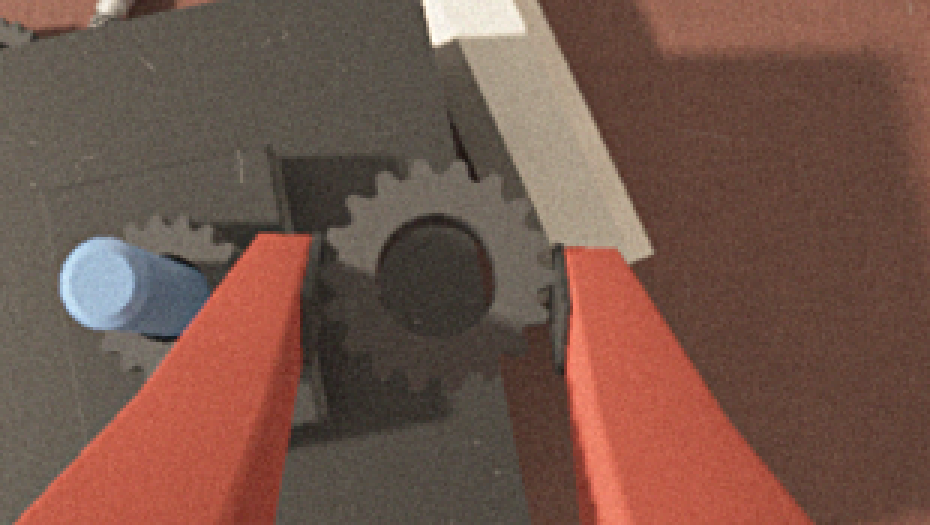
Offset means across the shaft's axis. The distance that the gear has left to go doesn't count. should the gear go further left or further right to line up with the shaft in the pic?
further left
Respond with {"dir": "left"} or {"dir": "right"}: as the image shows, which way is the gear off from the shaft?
{"dir": "right"}
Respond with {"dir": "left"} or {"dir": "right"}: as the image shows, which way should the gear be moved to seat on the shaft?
{"dir": "left"}
